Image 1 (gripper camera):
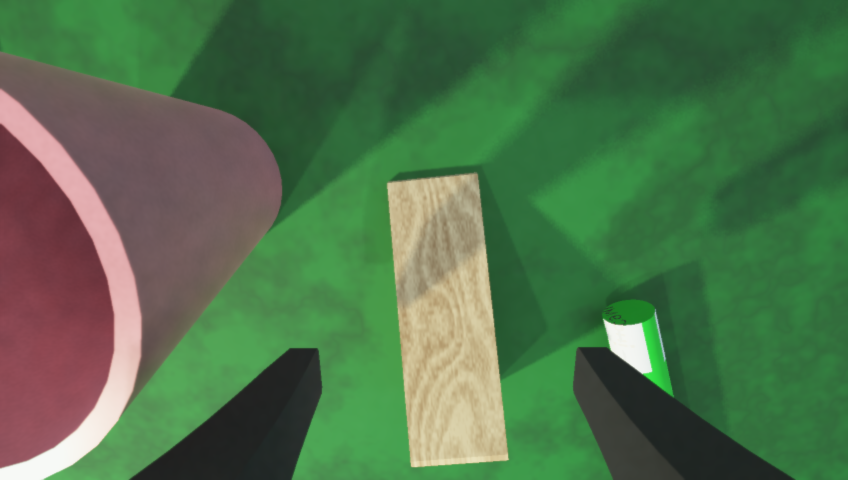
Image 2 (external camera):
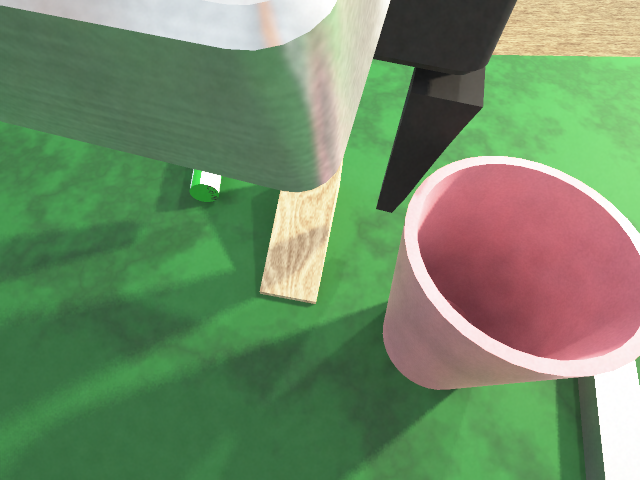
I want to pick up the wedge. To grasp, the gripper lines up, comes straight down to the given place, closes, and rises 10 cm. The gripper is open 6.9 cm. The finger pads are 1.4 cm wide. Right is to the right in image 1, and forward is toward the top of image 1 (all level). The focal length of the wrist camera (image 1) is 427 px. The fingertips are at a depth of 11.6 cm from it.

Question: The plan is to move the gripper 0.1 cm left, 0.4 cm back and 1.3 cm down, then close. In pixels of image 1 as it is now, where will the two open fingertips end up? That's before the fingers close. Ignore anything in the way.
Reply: [329, 354] and [555, 353]

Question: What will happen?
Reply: It's held firmly, and lifts cleanly.
